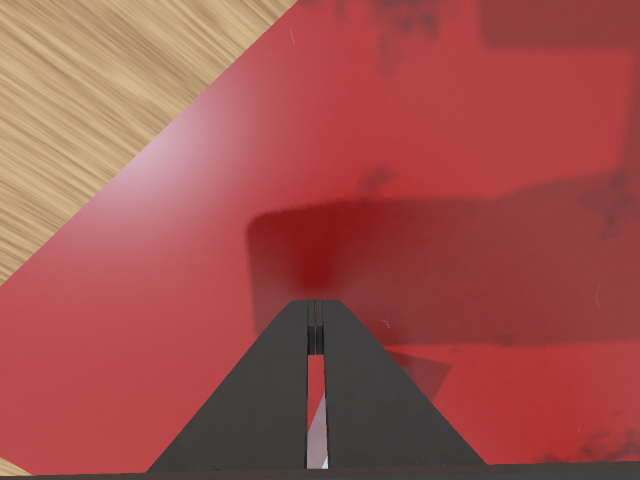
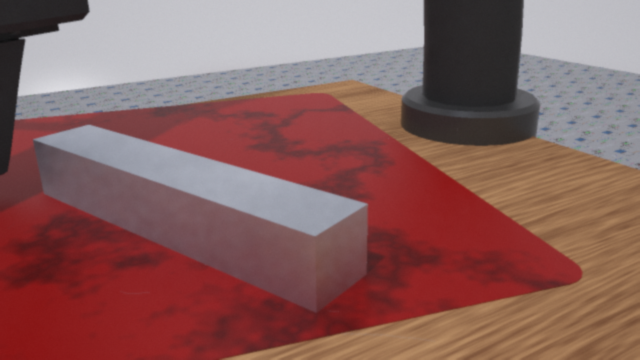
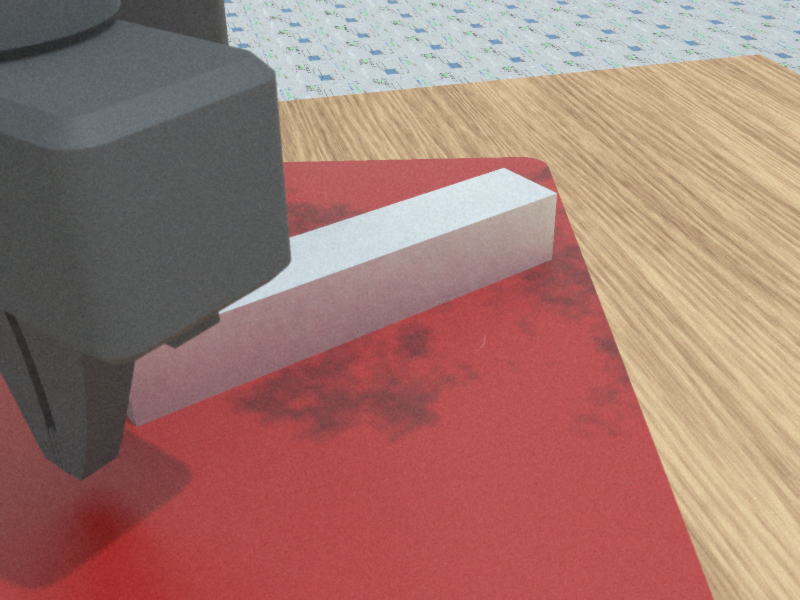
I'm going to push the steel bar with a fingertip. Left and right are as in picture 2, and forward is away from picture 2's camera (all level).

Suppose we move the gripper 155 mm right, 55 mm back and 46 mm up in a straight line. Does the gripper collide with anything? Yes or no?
Yes
